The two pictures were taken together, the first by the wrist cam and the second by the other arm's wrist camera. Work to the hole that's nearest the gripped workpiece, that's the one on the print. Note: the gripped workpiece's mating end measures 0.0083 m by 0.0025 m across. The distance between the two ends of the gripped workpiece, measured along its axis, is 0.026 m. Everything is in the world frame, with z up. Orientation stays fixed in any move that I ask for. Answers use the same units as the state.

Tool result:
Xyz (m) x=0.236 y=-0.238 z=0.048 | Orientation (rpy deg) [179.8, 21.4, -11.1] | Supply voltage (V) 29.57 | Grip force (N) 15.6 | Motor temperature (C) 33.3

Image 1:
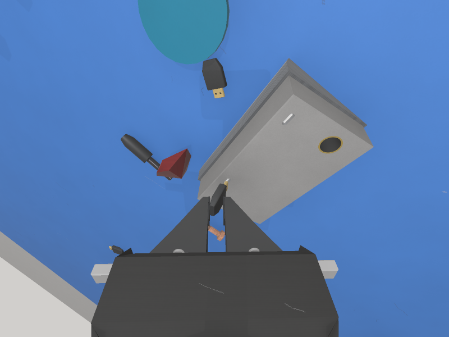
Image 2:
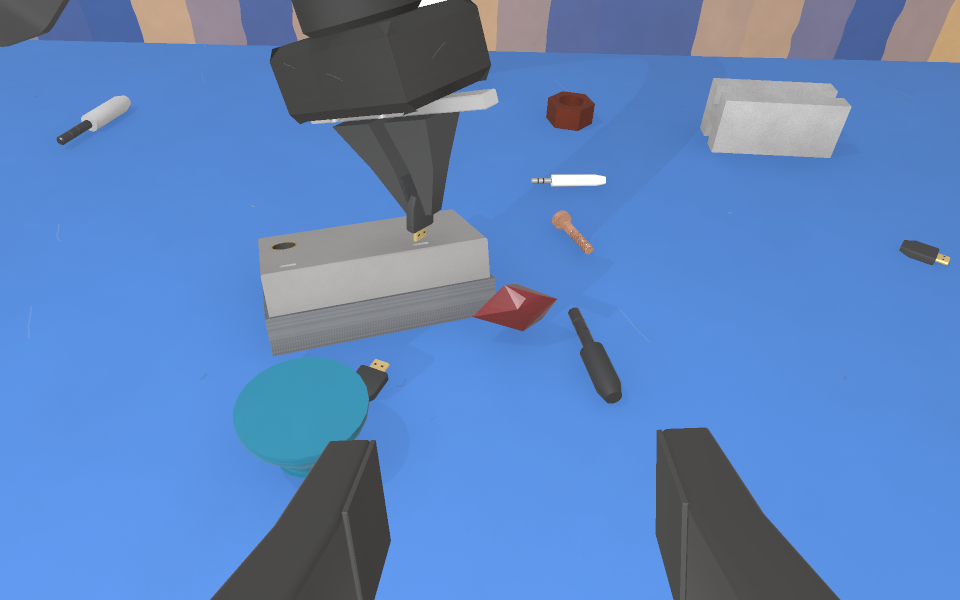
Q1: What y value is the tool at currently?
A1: -0.238 m
